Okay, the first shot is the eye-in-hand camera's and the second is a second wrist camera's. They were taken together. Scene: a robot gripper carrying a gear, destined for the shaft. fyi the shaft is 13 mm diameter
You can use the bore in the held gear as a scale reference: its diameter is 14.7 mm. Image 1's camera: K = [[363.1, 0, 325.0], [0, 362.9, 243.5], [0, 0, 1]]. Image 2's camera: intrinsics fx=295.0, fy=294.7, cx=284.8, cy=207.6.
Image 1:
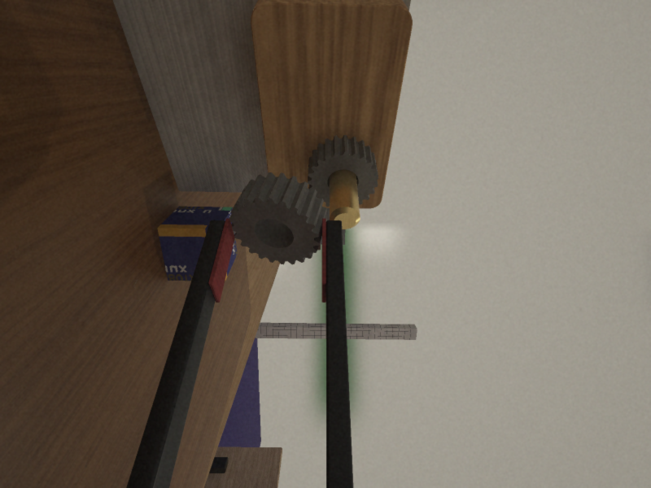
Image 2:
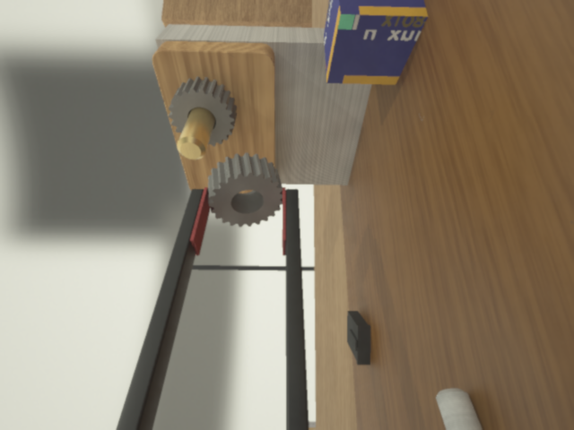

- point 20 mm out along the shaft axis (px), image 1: [346, 257]
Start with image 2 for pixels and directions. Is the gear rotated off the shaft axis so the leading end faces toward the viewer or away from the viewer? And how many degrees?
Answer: 4° away
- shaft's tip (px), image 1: [345, 221]
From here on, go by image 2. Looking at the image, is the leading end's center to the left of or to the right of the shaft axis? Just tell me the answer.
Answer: right
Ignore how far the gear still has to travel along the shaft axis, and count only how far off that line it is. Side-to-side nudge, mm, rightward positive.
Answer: -26.9 mm
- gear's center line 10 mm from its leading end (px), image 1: [276, 226]
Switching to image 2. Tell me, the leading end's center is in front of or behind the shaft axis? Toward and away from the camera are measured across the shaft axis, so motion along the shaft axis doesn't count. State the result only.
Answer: behind
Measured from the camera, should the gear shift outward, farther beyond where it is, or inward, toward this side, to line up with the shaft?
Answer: Inward
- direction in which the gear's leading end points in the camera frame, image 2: [-0.21, -0.71, 0.67]
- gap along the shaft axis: 6.7 mm
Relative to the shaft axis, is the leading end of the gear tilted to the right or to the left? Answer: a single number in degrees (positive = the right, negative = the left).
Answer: -11
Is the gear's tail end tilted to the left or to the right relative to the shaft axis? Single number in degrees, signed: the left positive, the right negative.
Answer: -11
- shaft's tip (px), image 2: [190, 151]
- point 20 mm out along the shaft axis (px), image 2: [179, 180]
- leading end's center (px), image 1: [284, 208]
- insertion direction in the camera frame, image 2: [0.00, -0.73, 0.68]
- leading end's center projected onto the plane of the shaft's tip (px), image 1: [285, 197]
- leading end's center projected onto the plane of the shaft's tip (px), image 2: [245, 172]
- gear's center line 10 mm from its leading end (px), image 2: [246, 196]
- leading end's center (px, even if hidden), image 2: [244, 181]
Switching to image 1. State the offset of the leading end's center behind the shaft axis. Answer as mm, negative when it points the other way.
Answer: -12.1
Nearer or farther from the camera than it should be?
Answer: nearer
